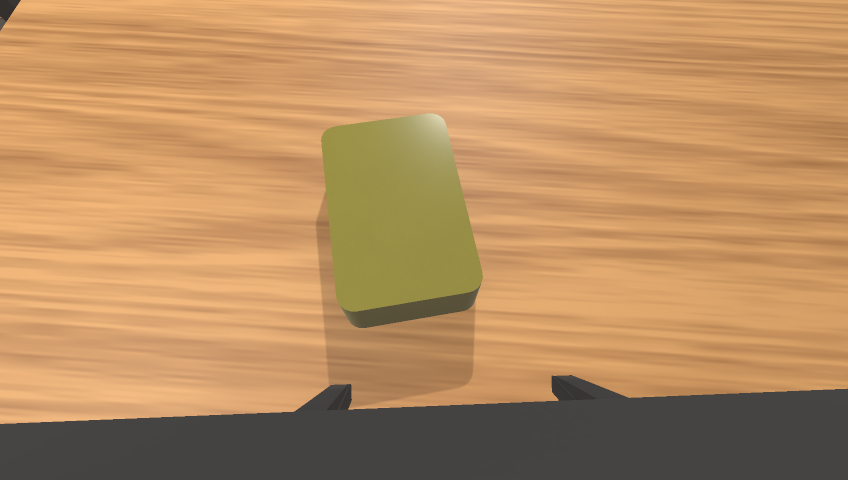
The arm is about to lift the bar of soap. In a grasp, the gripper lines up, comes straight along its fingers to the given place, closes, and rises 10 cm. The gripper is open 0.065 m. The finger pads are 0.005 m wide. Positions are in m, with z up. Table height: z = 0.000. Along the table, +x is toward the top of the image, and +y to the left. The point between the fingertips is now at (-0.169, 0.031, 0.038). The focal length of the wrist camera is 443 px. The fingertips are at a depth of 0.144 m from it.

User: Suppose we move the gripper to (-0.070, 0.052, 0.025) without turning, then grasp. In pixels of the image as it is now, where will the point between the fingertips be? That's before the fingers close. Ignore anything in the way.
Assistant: (395, 158)

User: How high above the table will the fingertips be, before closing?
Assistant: 0.025 m

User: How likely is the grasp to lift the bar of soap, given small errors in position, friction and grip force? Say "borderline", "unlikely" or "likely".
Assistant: borderline
